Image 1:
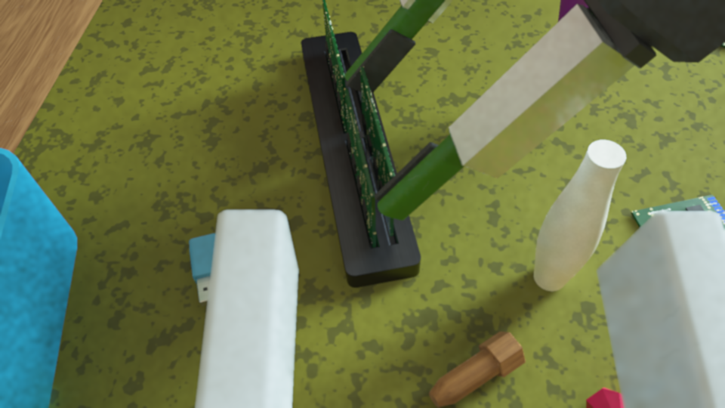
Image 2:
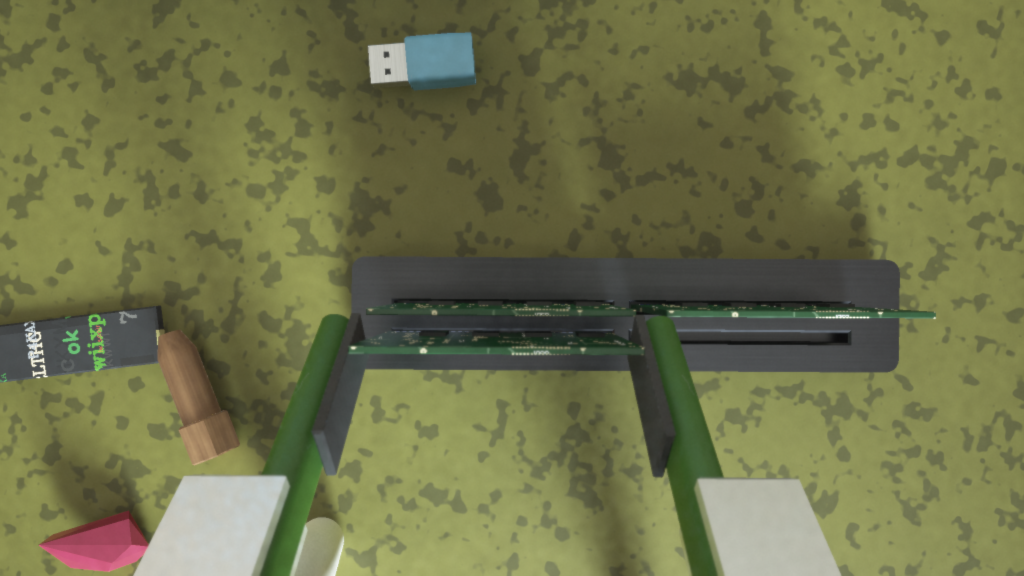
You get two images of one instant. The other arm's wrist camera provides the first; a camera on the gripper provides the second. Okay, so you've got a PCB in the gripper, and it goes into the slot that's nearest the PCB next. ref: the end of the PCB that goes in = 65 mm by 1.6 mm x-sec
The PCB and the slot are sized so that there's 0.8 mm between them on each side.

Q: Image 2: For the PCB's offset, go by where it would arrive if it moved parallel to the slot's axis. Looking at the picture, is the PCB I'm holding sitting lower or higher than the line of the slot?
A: higher
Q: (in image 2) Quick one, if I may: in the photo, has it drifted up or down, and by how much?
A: Up, 1.1 mm
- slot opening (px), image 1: (379, 186)
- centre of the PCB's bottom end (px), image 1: (377, 180)
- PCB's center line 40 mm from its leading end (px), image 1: (376, 122)
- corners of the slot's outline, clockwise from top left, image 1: (363, 137), (369, 136), (397, 242), (390, 244)
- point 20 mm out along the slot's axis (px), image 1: (378, 160)
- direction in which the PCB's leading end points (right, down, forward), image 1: [0.03, 0.59, 0.81]
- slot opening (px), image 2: (502, 335)
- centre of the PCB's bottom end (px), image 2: (500, 334)
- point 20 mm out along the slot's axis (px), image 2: (501, 342)
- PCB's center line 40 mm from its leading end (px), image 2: (496, 349)
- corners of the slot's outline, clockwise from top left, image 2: (393, 329), (612, 331), (612, 341), (393, 340)
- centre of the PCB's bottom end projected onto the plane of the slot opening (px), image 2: (500, 332)
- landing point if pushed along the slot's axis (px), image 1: (377, 188)
